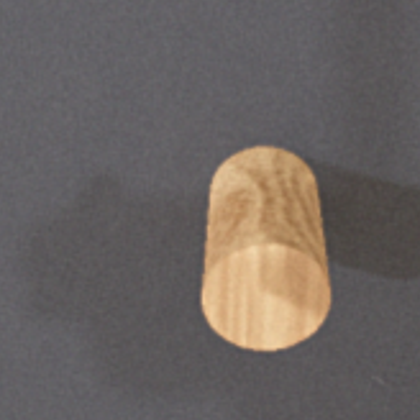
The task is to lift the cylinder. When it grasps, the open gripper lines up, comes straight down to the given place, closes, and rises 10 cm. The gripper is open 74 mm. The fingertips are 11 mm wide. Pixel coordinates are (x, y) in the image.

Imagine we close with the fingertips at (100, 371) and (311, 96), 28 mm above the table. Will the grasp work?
No
